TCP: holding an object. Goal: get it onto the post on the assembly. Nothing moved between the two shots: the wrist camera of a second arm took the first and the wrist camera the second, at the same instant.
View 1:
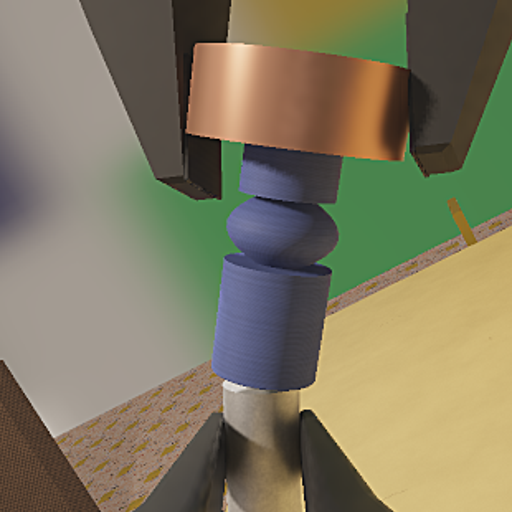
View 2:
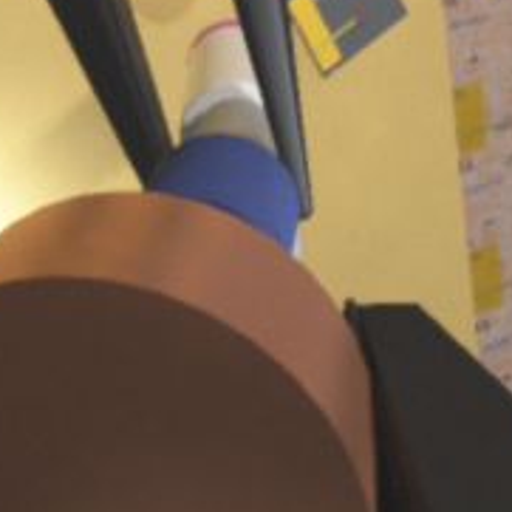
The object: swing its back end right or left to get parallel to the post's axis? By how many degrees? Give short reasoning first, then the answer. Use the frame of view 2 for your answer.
Leading end at [222, 206]
50 mm back along its center line: [139, 416]
If it were straight, that would be at [225, 416]
The difference has a component of 86.1 px left
At about 10.59 px/mm, that's 86.1 / 10.59 = 8.1 mm
Its back end leans asin(8.1 / 50) = 9° that way, so its leading end points right
=> right, 9 degrees
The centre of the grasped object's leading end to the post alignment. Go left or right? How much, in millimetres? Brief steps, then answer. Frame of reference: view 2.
Leading end at [222, 206], post at [243, 245]
Gap along the axis ≈ 4.9 mm
Pushed straight on, it lands at [222, 193]
Its miss has a component of 18.5 px left
Scale that way ≈ 6.44 px/mm
Offset = 18.5 / 6.44 = 2.9 mm
=> right, 2.9 mm
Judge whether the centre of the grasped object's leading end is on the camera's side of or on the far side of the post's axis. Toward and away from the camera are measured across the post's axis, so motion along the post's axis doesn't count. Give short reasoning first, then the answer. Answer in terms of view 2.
View 2: leading end at [222, 206], post at [243, 245]
View 1: leading end at [263, 373], post at [260, 382]
Let g be the gap along the axis, d the offset away from view 2's camera, and s the offset to the right in view 2
s ≈ -2.9 mm
In view 2 it looks -5.8 mm out along the axis: 0.42 g + 0.91 d + 0.02 s = -5.8
In view 1 it looks 2.1 mm out along the axis: 0.96 g + 0.28 d + 0.07 s = 2.1
Solving: g = 4.9 mm, d = -8.6 mm
=> camera's side
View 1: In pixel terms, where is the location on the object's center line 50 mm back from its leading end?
[295, 139]
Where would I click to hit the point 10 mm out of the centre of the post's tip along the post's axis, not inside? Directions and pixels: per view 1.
[259, 340]
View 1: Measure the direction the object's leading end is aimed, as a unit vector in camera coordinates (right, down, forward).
[-0.13, 0.96, 0.26]
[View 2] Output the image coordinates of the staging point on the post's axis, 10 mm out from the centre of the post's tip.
[244, 275]
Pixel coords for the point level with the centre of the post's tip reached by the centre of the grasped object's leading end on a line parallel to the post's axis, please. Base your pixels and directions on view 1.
[263, 394]
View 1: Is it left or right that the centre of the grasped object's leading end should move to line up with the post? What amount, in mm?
left, 0.6 mm
